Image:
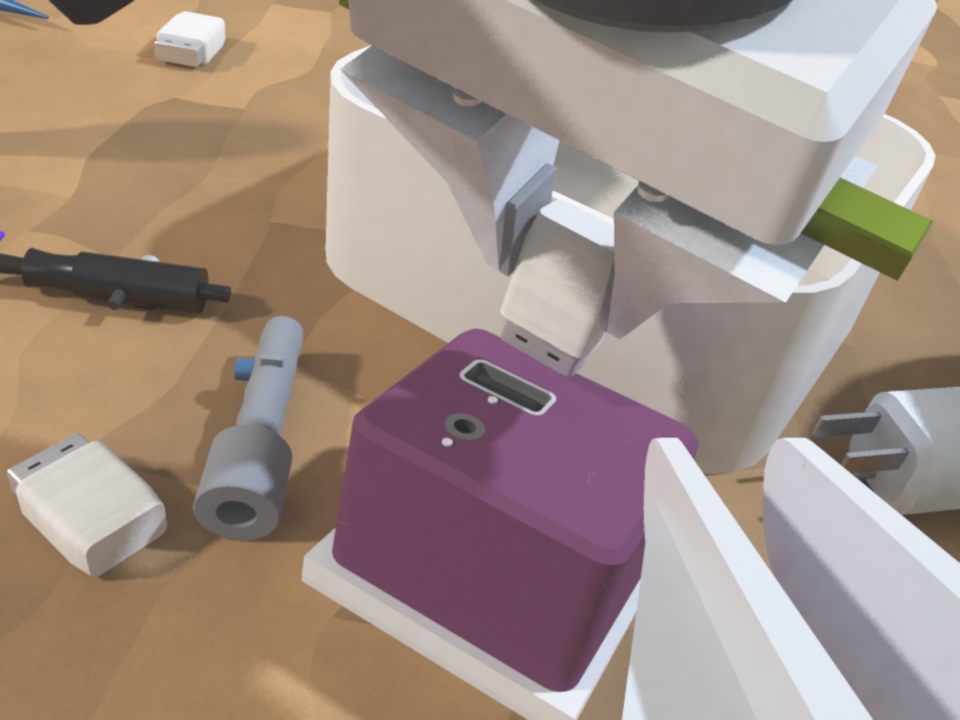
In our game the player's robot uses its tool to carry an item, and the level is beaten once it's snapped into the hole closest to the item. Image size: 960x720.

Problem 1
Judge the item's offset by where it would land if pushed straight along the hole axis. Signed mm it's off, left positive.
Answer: -5 mm

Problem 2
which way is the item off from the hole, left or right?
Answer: right

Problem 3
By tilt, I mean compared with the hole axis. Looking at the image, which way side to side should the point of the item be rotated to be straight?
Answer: Right

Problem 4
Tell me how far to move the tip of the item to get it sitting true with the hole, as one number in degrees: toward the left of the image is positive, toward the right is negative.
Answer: -4°

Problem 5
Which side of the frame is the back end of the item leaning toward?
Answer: Right

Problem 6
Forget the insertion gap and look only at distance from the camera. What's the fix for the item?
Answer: Move it toward the camera.
